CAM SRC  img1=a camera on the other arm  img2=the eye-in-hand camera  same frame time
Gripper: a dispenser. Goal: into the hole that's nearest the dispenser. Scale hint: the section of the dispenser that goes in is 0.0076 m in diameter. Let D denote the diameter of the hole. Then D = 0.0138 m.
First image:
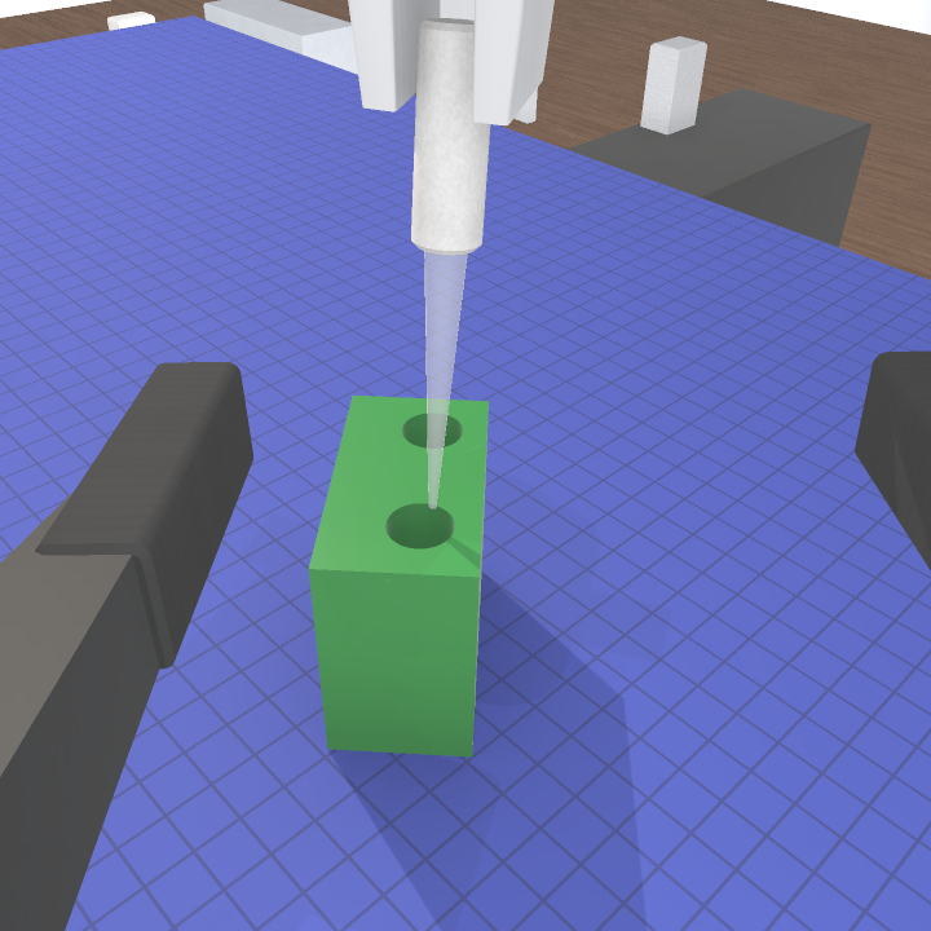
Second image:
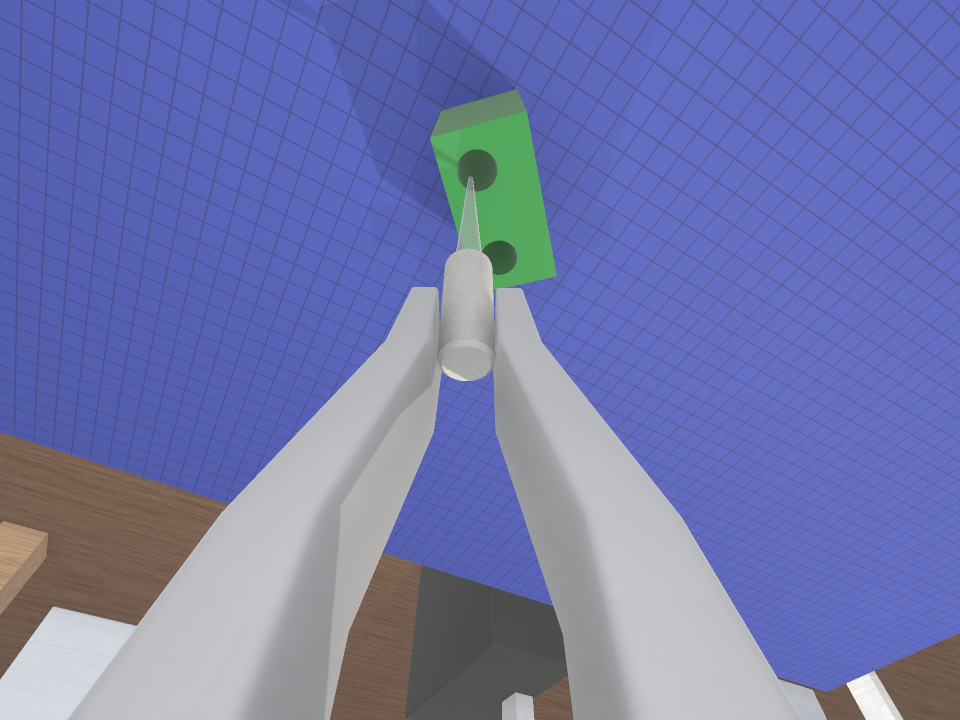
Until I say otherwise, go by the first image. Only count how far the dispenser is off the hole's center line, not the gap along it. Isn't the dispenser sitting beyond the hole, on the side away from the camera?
Yes
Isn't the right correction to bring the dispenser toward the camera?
Yes
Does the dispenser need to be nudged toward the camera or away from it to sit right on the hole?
Toward it
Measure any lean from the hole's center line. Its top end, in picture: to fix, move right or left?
left
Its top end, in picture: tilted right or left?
right
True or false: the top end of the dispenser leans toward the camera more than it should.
False
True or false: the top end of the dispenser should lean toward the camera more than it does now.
True
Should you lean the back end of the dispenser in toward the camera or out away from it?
toward
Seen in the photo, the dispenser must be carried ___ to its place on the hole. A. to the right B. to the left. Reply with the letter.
B
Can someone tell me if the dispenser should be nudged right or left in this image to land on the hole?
It should be nudged left.
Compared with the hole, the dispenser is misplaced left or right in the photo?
Right
